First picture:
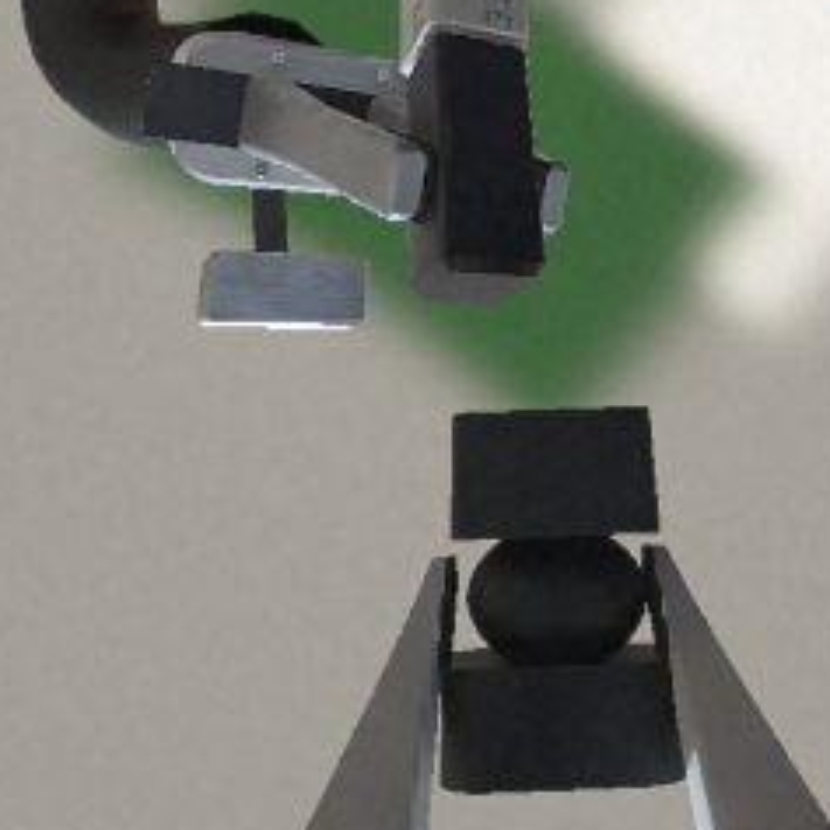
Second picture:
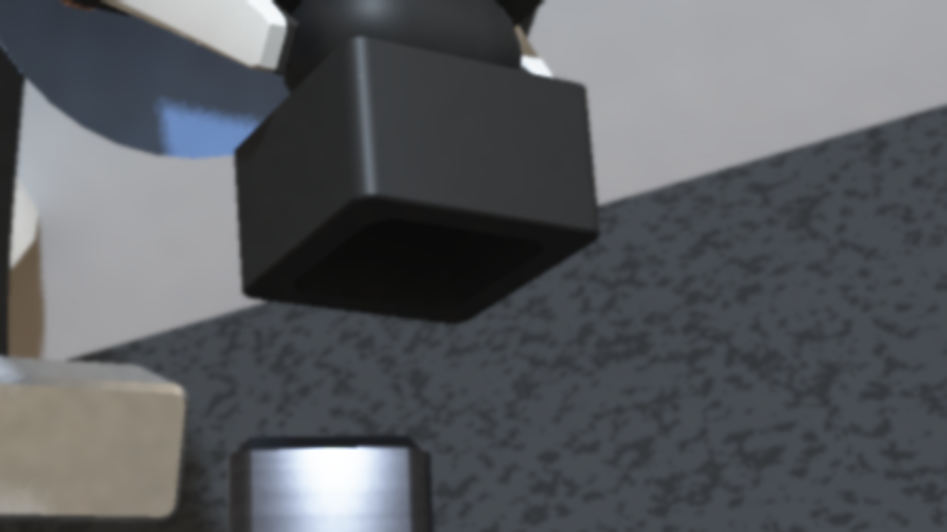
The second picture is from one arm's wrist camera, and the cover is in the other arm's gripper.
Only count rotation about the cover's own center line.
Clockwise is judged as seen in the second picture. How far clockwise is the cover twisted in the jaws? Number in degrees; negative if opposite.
0
